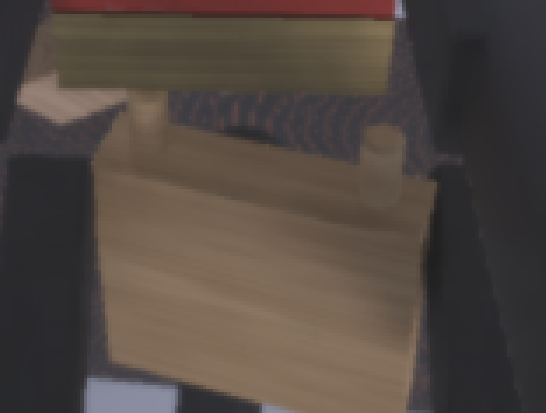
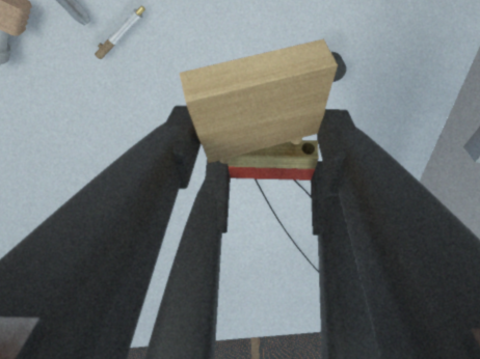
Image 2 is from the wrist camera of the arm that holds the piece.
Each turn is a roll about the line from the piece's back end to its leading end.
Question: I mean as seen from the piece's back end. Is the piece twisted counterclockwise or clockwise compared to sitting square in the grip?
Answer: Counterclockwise
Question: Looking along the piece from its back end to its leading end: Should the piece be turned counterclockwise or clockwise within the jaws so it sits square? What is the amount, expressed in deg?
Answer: Clockwise, 17 deg
